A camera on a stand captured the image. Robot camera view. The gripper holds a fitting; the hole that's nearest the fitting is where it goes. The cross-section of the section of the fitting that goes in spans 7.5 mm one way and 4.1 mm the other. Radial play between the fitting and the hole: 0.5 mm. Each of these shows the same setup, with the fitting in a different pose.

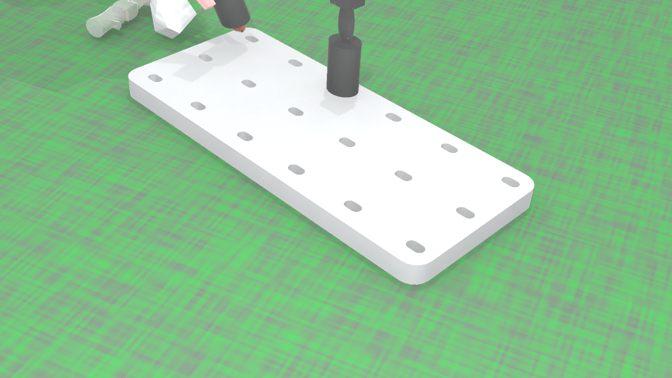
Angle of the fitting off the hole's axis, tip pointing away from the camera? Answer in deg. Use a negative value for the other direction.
15

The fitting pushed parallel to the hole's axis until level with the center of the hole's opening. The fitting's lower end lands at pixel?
[240, 42]

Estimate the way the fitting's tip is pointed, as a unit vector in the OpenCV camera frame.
[0.21, 0.59, 0.78]

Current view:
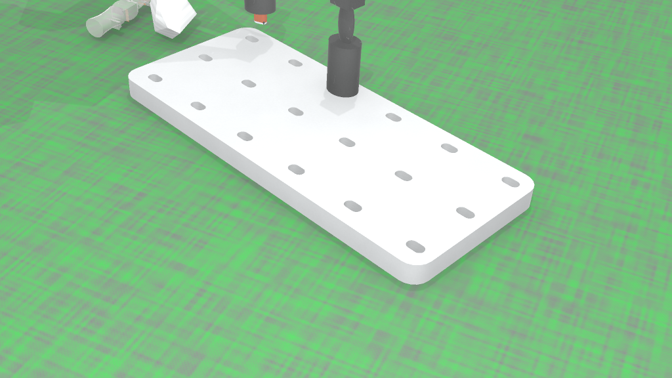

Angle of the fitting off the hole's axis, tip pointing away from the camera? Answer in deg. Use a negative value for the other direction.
-1

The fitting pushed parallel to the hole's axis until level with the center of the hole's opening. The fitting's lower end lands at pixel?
[260, 38]

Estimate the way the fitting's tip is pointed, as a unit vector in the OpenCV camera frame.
[-0.02, 0.80, 0.60]

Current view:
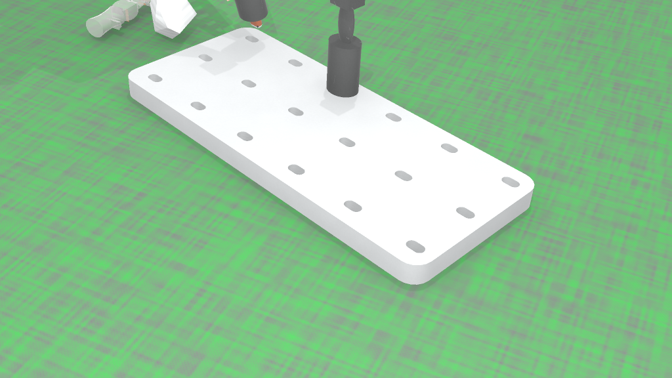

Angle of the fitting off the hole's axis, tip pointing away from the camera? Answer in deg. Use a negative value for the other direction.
10

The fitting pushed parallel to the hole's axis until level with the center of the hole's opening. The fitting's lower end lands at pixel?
[256, 39]

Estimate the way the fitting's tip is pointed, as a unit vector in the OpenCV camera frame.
[0.15, 0.66, 0.74]

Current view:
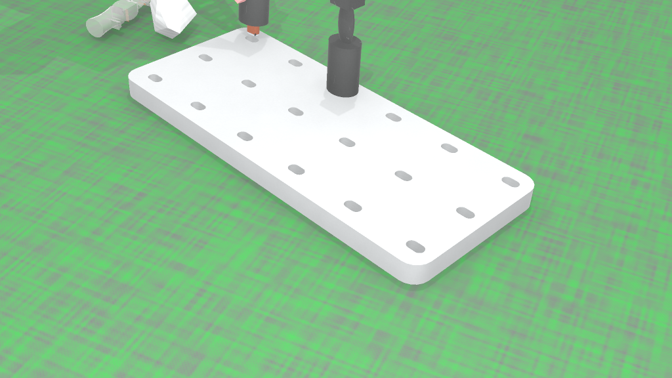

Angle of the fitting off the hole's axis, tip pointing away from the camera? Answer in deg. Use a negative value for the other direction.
-2

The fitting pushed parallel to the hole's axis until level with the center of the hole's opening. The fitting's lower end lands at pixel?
[253, 36]

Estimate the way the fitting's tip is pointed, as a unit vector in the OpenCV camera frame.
[-0.08, 0.81, 0.58]

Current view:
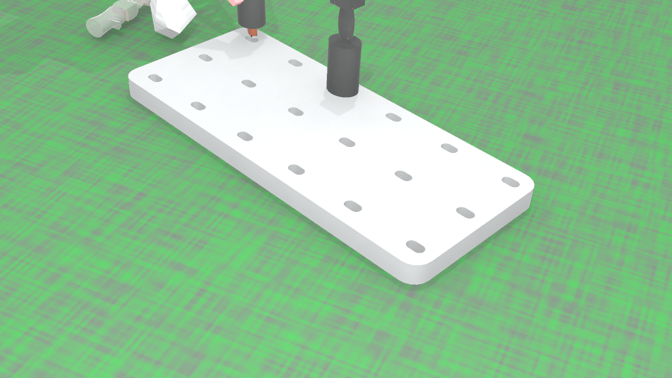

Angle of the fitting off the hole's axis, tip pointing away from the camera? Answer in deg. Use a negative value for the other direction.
0

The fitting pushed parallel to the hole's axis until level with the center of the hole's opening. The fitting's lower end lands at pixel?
[252, 37]

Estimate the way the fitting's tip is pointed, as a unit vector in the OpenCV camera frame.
[-0.01, 0.79, 0.61]

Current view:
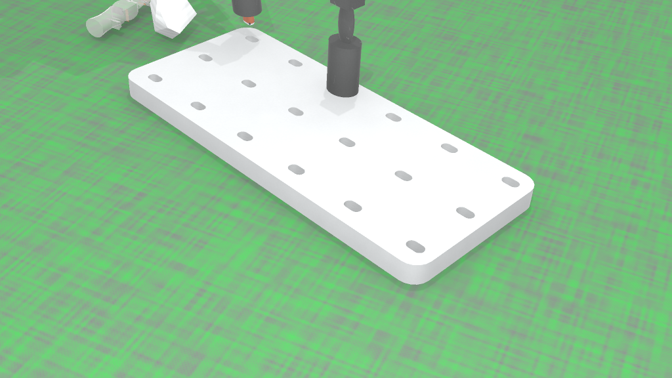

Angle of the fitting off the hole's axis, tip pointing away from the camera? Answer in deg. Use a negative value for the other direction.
4

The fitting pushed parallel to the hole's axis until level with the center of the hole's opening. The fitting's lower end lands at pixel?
[249, 36]

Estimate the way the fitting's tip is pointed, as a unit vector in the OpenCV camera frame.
[0.04, 0.74, 0.67]

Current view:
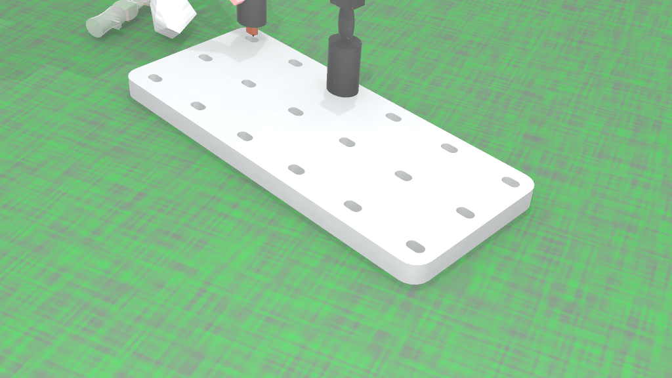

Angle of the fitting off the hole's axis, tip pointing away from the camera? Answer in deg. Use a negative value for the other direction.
0

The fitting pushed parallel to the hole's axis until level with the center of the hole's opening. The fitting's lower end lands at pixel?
[252, 39]

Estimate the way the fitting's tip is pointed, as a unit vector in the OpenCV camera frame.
[-0.05, 0.79, 0.61]

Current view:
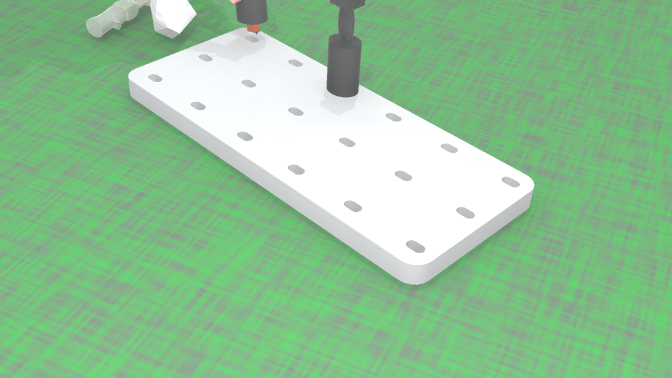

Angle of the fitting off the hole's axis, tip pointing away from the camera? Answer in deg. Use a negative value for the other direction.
-2

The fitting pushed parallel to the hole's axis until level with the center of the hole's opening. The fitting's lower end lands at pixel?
[253, 40]

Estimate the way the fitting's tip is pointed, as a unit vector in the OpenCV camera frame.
[0.03, 0.81, 0.59]
